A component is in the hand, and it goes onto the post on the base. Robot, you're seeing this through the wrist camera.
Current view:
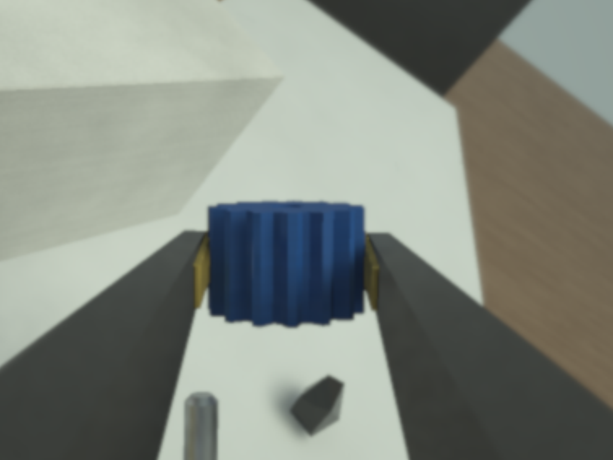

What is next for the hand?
Swing the component's back end 2° away from the viewer, pivoting on its leading end. Move the component 14 mm to the left and 14 mm toward the viewer. Then push it straight on.
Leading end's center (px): [286, 309]
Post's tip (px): [201, 394]
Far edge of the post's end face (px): [202, 391]
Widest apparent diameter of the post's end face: 22 px
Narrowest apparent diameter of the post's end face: 6 px
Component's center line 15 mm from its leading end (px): [286, 226]
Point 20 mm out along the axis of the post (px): [203, 270]
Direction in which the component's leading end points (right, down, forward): [0.00, 1.00, 0.00]
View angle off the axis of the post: 74°
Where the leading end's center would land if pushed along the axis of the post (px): [285, 372]
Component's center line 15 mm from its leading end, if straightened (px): [287, 226]
